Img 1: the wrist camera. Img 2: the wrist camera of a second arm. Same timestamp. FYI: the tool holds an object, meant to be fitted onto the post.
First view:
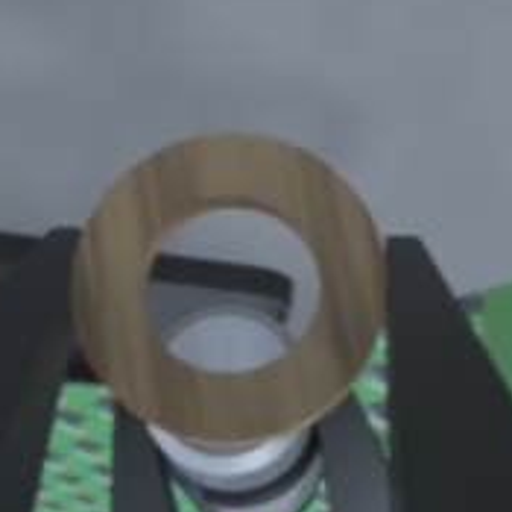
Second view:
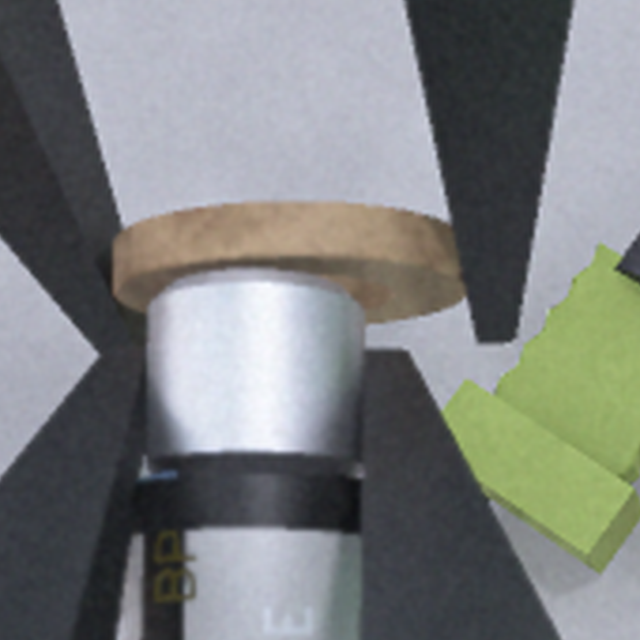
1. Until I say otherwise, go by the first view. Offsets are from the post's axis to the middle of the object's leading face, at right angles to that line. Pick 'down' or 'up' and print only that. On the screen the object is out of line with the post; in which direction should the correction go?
down

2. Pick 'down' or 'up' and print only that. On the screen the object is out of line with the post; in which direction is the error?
up

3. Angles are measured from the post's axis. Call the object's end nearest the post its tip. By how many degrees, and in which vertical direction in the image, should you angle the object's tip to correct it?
3.3° down

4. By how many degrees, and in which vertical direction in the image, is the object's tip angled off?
3.3° up

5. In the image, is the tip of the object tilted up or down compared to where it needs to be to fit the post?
up

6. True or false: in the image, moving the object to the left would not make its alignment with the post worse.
True

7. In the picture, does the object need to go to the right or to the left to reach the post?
It needs to go to the left.

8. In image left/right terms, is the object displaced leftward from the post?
No
